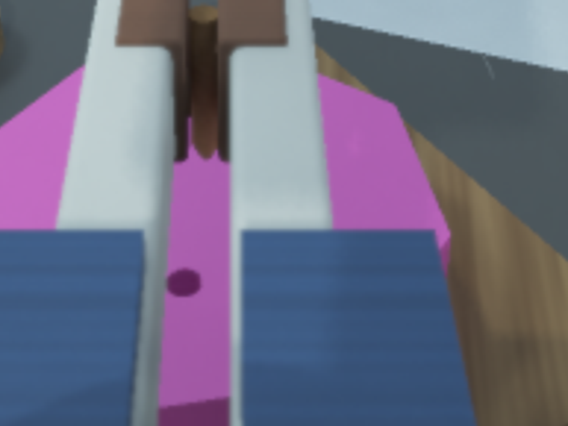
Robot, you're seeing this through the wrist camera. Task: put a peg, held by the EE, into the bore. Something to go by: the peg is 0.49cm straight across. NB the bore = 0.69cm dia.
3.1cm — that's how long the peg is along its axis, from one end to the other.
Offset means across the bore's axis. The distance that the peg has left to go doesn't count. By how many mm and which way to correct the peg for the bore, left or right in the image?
6.0 mm left

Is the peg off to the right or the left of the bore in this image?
The right

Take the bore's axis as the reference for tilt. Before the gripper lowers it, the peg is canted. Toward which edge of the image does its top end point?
Right

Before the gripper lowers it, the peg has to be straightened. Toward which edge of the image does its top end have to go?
Left

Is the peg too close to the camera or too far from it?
Too far

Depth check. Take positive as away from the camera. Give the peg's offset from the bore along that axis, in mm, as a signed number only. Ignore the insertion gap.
+4.9

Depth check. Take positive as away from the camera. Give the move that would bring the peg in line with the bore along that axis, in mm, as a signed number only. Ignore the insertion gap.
-4.9
